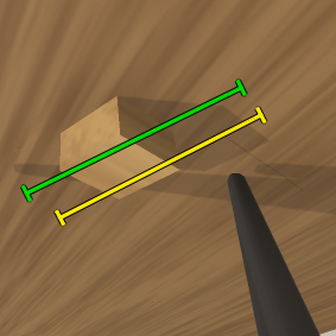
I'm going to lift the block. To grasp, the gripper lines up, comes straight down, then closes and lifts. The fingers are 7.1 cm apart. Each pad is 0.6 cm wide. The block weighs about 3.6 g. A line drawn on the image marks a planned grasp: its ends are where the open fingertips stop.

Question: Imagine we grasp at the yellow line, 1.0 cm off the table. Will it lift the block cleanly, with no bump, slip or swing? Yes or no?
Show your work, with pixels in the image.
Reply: Open fingertips: (60, 217) and (261, 115)
Way in: clear.
The fingers overlap it by 0.3 cm from their tips.
Width at the pads: 2.1 cm
Once gripped, the pads press on it head-on.
Weight: about 3.6 g
Center of mass: (118, 150), 1.0 cm horizontally from the middle of where it's gripped
The pads can hold that.
Answer: Yes
